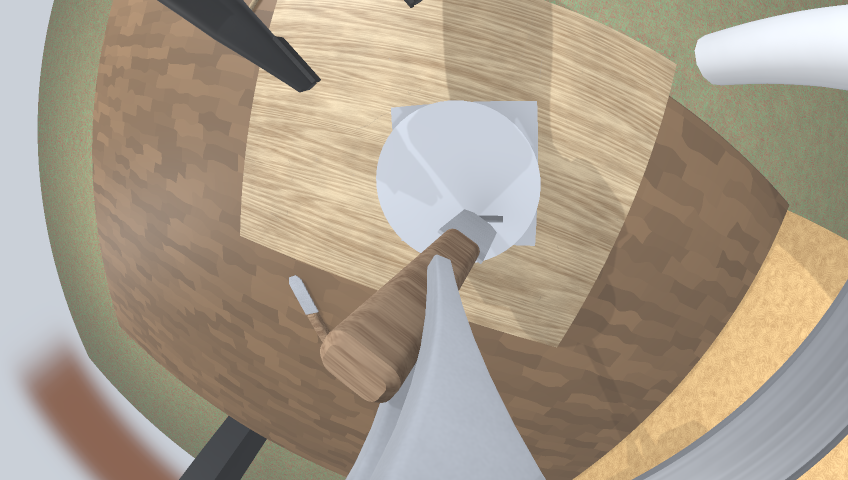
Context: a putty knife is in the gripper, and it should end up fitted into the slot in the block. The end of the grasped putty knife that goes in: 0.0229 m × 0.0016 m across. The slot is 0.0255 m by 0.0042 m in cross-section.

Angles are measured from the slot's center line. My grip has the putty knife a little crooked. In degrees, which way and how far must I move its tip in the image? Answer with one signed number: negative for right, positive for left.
5.1°
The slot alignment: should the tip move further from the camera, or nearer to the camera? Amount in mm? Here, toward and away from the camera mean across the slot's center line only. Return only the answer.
0.5 mm further
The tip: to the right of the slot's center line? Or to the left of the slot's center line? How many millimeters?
0.2 mm right
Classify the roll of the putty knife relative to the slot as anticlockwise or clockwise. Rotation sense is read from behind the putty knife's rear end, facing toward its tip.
Clockwise
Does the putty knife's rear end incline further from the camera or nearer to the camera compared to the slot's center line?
Nearer
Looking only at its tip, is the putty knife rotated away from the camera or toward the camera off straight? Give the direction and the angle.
Away from the camera, 3.9°
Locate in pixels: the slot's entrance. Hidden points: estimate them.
(481,218)
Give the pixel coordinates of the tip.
(482,219)
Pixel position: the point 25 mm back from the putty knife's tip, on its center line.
(474,228)
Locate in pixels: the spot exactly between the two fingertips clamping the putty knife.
(423,286)
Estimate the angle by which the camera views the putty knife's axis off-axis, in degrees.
14.5
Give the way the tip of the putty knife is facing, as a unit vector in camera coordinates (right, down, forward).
[0.33, -0.26, 0.91]
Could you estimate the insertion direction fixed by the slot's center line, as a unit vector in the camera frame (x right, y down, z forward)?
[0.26, -0.35, 0.90]
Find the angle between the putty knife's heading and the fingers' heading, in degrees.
24.4
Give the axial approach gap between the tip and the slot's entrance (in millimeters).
2.5
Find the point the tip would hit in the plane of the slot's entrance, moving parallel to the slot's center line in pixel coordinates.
(482,218)
